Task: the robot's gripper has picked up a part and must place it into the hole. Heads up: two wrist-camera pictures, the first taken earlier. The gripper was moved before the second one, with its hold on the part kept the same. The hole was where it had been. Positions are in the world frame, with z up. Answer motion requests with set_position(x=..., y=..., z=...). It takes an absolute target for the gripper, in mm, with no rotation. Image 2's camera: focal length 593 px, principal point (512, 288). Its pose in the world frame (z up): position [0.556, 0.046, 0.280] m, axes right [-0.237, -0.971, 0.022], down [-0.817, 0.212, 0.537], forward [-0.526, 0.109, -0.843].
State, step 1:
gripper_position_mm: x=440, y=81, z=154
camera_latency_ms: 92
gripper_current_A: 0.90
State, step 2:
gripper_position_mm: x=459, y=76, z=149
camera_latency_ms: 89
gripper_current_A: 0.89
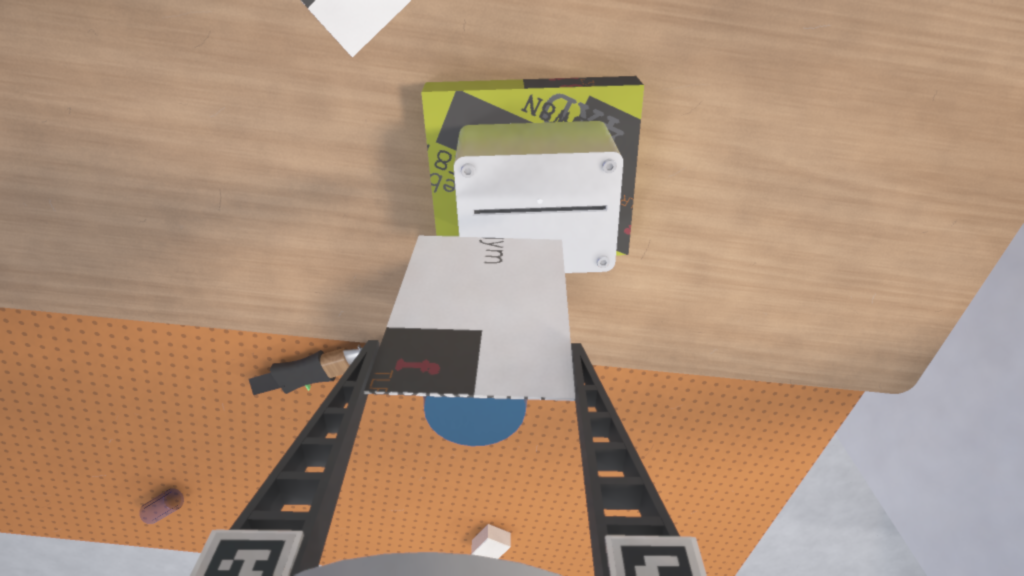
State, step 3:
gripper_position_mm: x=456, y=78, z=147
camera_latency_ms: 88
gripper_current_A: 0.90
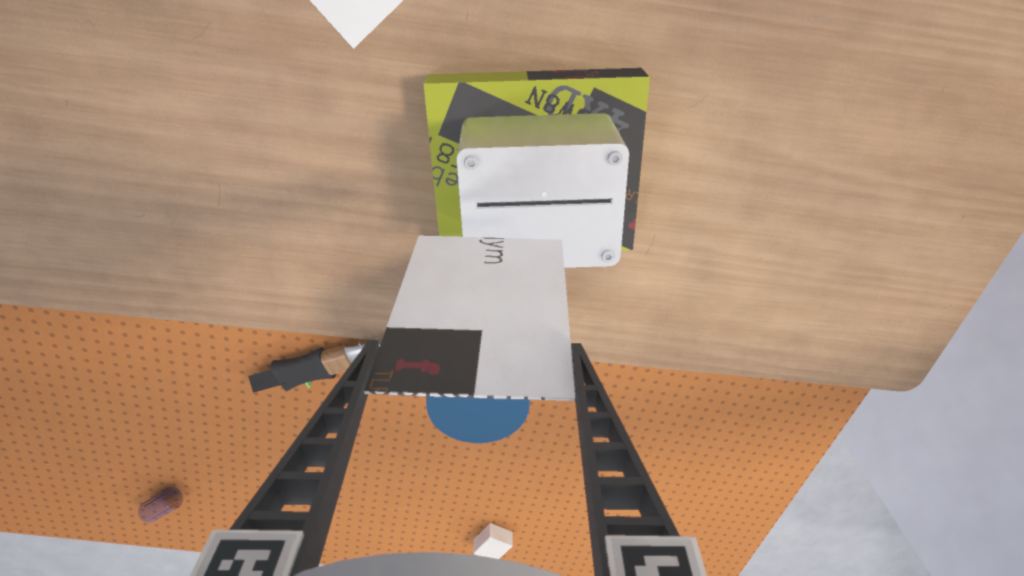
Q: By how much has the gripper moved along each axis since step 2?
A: x=-3, y=2, z=-2
